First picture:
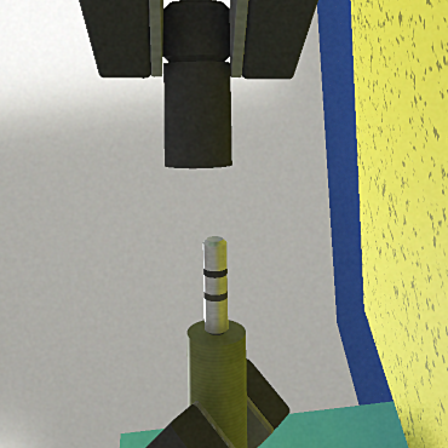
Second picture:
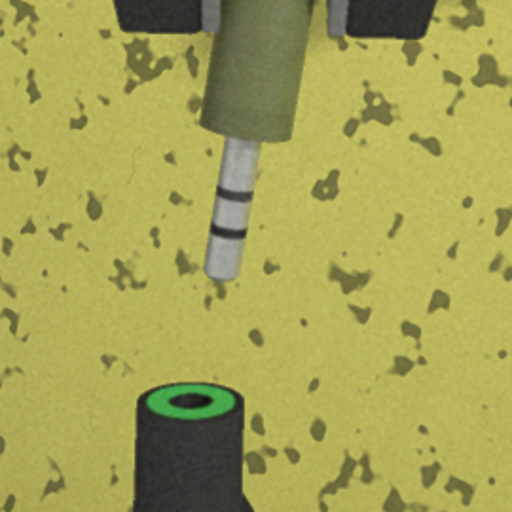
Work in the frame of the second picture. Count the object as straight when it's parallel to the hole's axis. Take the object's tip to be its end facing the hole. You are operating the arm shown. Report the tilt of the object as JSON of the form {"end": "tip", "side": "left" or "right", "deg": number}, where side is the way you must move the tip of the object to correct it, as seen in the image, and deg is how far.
{"end": "tip", "side": "right", "deg": 8}
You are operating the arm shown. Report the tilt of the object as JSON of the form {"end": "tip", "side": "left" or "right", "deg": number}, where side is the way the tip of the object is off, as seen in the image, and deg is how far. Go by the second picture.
{"end": "tip", "side": "left", "deg": 8}
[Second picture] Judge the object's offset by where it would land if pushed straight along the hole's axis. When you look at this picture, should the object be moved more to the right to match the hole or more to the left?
left
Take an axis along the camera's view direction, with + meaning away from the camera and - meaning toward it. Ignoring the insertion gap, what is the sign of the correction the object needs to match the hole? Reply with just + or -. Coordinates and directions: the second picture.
-
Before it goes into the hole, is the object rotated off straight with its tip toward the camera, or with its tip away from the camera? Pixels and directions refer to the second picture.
It's rotated with its tip away from the camera.
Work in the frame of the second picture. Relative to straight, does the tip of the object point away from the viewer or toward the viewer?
away
